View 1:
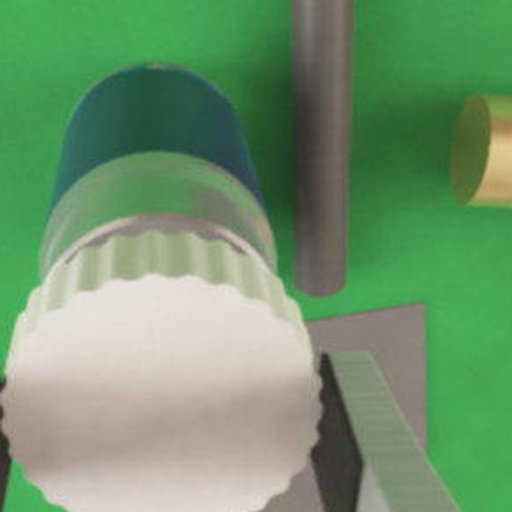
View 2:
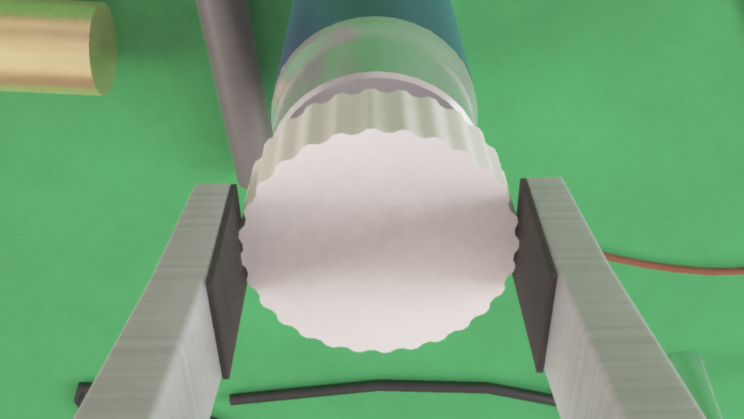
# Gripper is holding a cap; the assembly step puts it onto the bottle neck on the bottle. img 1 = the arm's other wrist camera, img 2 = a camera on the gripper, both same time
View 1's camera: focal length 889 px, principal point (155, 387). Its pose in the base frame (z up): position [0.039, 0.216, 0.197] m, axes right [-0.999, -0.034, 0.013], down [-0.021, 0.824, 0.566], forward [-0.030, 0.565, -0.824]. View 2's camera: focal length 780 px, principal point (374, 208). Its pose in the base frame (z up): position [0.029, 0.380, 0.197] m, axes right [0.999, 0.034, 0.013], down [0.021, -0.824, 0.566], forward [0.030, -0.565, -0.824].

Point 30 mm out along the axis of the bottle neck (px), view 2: (378, 264)
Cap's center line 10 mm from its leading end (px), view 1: (161, 402)
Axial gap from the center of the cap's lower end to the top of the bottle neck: 0.0121 m
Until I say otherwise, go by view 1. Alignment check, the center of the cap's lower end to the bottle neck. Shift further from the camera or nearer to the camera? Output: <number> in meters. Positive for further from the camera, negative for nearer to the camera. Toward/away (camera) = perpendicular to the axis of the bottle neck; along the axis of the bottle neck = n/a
0.0000
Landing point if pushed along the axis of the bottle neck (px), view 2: (376, 172)
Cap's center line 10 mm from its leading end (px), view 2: (378, 237)
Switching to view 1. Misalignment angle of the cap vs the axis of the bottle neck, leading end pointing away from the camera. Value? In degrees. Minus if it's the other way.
0
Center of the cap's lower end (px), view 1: (160, 367)
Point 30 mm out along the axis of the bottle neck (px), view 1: (163, 433)
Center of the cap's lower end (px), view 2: (377, 206)
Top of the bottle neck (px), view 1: (160, 330)
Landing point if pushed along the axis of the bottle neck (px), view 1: (159, 330)
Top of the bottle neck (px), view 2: (375, 172)
